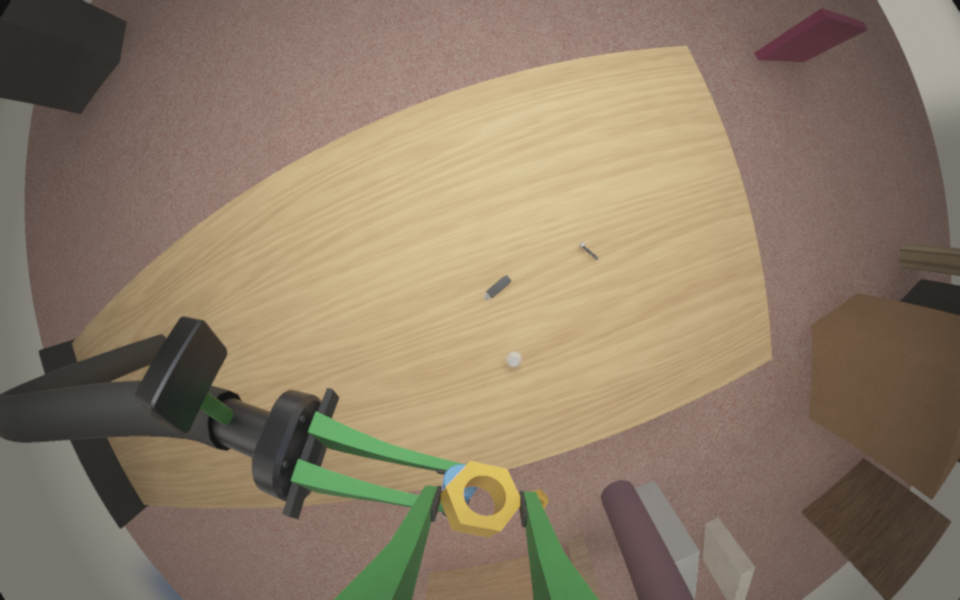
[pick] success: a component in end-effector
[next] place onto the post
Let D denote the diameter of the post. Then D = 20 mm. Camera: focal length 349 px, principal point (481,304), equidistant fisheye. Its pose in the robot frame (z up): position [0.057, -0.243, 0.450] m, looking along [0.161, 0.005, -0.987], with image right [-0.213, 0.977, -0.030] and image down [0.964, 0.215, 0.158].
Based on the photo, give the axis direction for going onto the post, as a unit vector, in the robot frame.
[0.75, 0.03, -0.66]
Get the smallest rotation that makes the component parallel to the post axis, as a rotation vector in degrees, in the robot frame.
[5, 11, 7]
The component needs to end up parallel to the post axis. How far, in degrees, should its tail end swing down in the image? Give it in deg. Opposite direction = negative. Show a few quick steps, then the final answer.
Leading end at (474,504)
10 mm back along its center line: (480,499)
If it were straight, that would be at (476,502)
The difference has a component of 3.4 px up in the image
At about 2.01 px/mm, that's 3.4 / 2.01 = 1.7 mm
Its tail end leans asin(1.7 / 10) = 10° that way, so its leading end points down in the image
Answer: +10
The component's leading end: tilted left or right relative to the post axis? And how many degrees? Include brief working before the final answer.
Leading end at (474,504)
10 mm back along its center line: (480,499)
If it were straight, that would be at (476,502)
The difference has a component of 3.8 px right
At about 2.12 px/mm, that's 3.8 / 2.12 = 1.8 mm
Its tail end leans asin(1.8 / 10) = 10° that way, so its leading end points left
Answer: Left, 10°
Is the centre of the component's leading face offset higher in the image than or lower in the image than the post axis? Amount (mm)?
Lower, 15.5 mm
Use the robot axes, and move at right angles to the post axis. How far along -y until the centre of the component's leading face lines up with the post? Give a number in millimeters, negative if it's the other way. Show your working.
Move right ≈ -6.3 mm, along [-0.13, 0.99, -0.10]
Move down in the image ≈ -15.5 mm, along [0.65, 0.16, 0.75]
y: -6.3 × 0.99 + -15.5 × 0.16 = -8.7 mm
Answer: +8.7
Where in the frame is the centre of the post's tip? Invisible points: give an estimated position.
(461,480)
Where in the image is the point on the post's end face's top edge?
(461,465)
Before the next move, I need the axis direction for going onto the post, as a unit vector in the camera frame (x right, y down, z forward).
[-0.11, 0.63, 0.77]
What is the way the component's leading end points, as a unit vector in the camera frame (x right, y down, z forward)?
[-0.29, 0.73, 0.62]
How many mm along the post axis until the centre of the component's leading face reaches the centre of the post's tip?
Can't tell exactly from nearly end-on: roughly 6 to 27 mm. A side view would help.
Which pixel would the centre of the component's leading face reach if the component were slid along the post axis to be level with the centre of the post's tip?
(472,507)
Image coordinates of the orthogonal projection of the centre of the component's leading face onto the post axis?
(462,475)
